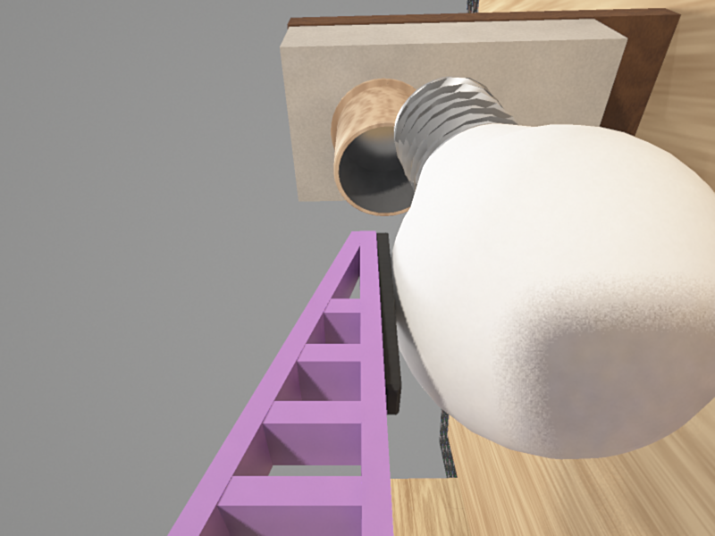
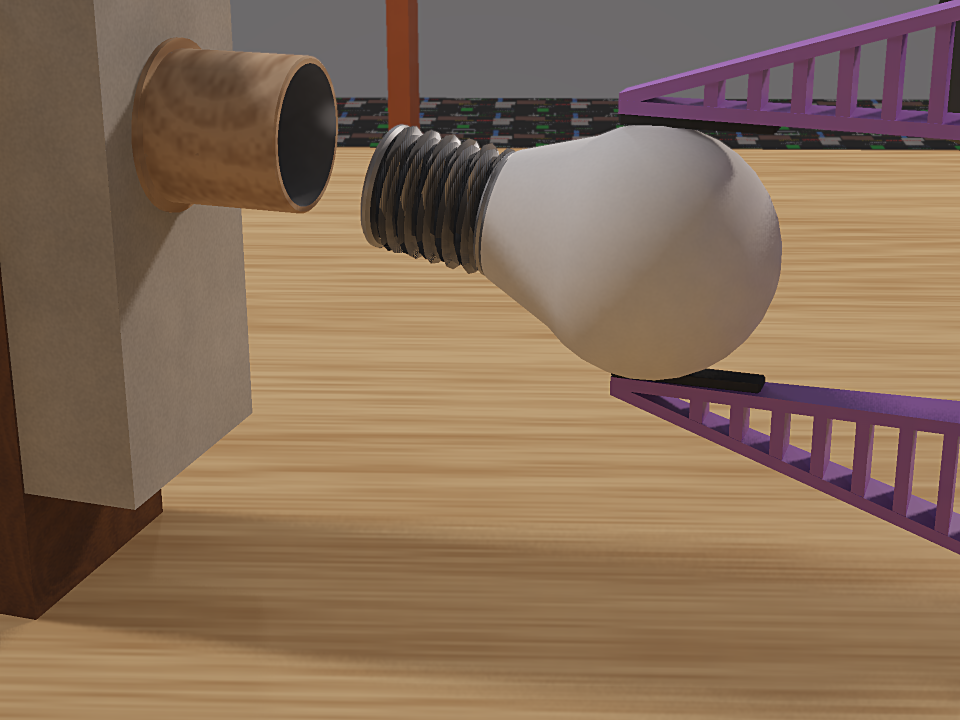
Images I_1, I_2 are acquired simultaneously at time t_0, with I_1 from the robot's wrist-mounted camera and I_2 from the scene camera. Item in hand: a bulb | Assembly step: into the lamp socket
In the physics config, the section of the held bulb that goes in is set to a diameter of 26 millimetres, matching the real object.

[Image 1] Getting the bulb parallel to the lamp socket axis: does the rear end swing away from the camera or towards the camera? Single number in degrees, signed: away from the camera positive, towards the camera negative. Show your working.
Leading end at (443, 126)
50 mm back along its center line: (529, 263)
If it were straight, that would be at (488, 253)
The difference has a component of 20.0 px away from the camera
At about 4.67 px/mm, that's 20.0 / 4.67 = 4.3 mm
Its rear end leans asin(4.3 / 50) = 5° that way, so its leading end points towards the camera
Answer: -5

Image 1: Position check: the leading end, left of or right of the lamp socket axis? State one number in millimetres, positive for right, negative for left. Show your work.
Leading end at (443, 126), lamp socket at (386, 172)
Gap along the axis ≈ 9.0 mm
Pushed straight in, it lands at (438, 112)
Its miss has a component of 63.3 px right
Scale that way ≈ 3.76 px/mm
Offset = 63.3 / 3.76 = 16.8 mm
Answer: +16.8

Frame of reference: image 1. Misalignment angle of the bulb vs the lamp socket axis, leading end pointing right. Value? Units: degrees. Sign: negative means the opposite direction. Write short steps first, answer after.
Leading end at (443, 126)
50 mm back along its center line: (529, 263)
If it were straight, that would be at (488, 253)
The difference has a component of 40.6 px right
At about 6.43 px/mm, that's 40.6 / 6.43 = 6.3 mm
Its rear end leans asin(6.3 / 50) = 7° that way, so its leading end points left
Answer: -7

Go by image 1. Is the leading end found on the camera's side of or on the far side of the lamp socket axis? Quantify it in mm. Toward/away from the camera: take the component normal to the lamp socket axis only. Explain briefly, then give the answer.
Image 1: leading end at (443, 126), lamp socket at (386, 172)
Image 2: leading end at (386, 185), lamp socket at (307, 135)
Let g be the gap along the axis, d the offset away from image 1's camera, and s the offset to the right in image 1
s ≈ 16.8 mm
In image 1 it looks -9.2 mm out along the axis: 0.48 g + 0.87 d - 0.12 s = -9.2
In image 2 it looks 16.1 mm out along the axis: 0.92 g - 0.36 d + 0.19 s = 16.1
Solving: g = 8.9 mm, d = -13.2 mm
Answer: camera's side, 13.2 mm
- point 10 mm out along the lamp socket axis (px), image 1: (388, 190)
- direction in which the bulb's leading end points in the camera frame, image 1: [-0.14, -0.67, 0.73]
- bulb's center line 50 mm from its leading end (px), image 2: (622, 244)
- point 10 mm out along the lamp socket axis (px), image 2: (356, 139)
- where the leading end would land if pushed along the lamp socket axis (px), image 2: (344, 181)

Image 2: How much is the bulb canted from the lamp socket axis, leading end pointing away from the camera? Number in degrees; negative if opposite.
+1

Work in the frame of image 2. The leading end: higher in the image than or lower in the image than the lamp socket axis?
lower
